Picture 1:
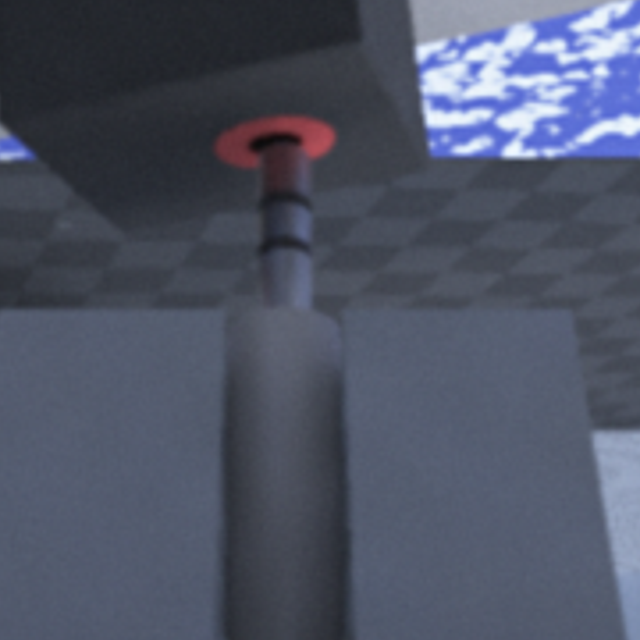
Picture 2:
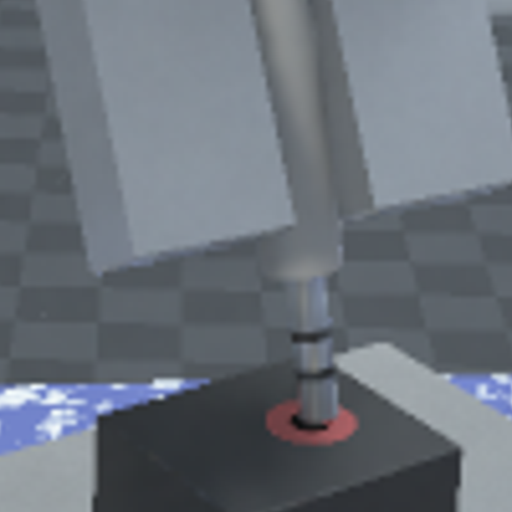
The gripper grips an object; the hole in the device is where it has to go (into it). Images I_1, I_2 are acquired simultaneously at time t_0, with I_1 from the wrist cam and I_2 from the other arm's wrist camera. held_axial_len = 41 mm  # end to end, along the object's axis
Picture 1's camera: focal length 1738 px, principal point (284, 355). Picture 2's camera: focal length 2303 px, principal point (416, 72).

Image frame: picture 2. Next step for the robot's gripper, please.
Tilt the object's tail end 10° right and 8° towards the camera, pivoting on its leading end. Shift the object 0.9 mm left. Then guide it straight in.
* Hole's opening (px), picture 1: (274, 142)
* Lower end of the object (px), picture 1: (284, 152)
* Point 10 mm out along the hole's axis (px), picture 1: (290, 283)
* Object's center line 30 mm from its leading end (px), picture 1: (284, 571)
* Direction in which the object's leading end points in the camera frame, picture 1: [0.00, -0.88, 0.48]
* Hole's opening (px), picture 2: (310, 422)
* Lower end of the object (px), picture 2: (320, 420)
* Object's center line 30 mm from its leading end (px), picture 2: (282, 87)
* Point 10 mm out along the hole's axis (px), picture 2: (317, 319)
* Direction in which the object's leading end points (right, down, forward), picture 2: [0.10, 0.98, 0.19]
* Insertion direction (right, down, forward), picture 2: [-0.07, 0.94, 0.33]
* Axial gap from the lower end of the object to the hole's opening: 0.4 mm
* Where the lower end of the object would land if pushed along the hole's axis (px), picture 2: (320, 425)
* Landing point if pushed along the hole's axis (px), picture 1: (283, 146)
